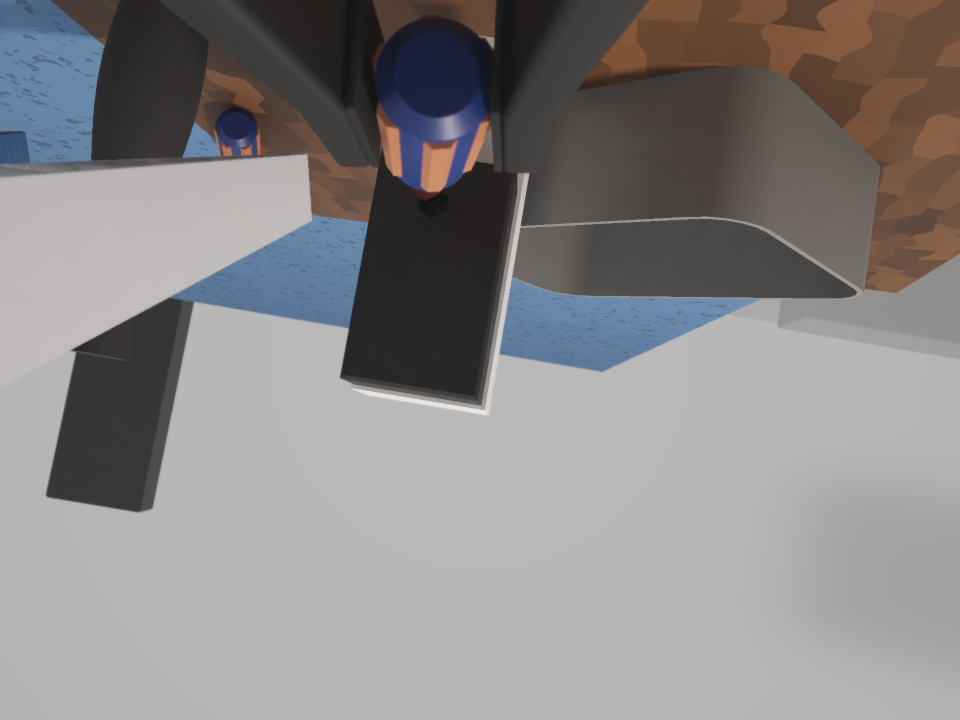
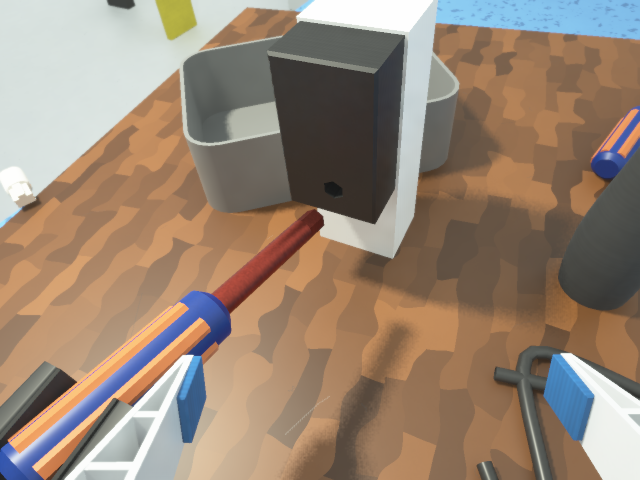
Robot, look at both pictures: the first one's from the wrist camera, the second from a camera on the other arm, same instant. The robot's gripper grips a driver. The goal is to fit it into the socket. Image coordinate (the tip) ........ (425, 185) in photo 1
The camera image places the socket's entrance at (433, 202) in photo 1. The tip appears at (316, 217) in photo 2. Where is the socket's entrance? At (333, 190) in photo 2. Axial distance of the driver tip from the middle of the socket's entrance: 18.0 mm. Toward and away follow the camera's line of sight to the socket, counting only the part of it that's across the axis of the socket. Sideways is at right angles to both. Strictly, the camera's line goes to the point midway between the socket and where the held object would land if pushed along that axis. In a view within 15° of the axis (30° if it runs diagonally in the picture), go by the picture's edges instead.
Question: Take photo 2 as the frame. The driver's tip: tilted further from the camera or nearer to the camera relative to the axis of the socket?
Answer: Further
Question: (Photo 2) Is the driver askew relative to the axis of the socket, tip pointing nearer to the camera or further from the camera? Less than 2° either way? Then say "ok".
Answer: Further
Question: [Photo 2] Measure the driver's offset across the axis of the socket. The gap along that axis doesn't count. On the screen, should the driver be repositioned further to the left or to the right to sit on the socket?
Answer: It should be repositioned further to the left.
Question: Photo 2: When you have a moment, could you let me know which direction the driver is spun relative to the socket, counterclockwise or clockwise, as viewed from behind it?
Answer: Counterclockwise
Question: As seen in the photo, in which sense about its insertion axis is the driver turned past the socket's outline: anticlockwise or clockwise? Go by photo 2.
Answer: anticlockwise
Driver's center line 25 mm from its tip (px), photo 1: (426, 172)
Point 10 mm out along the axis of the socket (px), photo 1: (430, 193)
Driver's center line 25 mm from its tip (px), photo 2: (279, 251)
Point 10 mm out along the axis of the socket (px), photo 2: (323, 204)
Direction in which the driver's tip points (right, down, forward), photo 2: [0.57, -0.55, 0.61]
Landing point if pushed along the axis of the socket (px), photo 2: (334, 190)
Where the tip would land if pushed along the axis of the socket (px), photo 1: (431, 201)
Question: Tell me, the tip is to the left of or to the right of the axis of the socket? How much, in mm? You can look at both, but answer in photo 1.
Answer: 0.5 mm left
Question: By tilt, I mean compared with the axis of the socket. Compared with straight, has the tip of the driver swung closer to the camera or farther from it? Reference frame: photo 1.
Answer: farther
